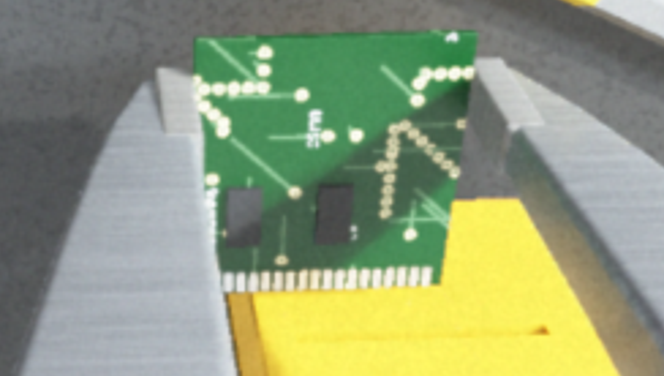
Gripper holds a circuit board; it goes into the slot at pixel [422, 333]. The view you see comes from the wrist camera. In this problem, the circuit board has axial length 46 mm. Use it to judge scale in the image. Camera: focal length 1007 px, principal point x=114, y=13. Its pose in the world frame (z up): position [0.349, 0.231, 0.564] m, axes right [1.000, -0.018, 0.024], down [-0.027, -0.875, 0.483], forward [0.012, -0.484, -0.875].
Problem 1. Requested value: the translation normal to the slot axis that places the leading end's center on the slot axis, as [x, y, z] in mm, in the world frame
[17.5, 0.0, 3.2]
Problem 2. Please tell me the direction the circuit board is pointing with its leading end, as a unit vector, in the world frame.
[0.00, -1.00, 0.07]
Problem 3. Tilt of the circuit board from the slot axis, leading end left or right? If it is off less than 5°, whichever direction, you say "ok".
ok
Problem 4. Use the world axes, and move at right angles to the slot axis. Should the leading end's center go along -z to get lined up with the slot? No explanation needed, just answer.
No
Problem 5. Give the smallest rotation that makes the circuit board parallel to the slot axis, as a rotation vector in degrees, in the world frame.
[4, 0, 0]
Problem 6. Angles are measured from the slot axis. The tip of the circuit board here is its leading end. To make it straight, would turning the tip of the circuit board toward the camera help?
No
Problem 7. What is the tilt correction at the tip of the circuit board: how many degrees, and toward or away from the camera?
4° away from the camera
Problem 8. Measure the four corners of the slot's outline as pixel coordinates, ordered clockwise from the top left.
x=294, y=331, x=544, y=323, x=550, y=334, x=297, y=342
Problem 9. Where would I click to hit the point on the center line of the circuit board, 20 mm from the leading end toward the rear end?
x=323, y=185
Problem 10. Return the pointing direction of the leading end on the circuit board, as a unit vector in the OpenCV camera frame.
[0.02, 0.91, 0.42]
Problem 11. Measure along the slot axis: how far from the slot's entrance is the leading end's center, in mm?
7.7 mm
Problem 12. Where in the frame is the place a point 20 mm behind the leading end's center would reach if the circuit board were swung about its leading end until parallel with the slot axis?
x=325, y=190
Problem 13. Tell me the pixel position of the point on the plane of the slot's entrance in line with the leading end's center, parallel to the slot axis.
x=311, y=321
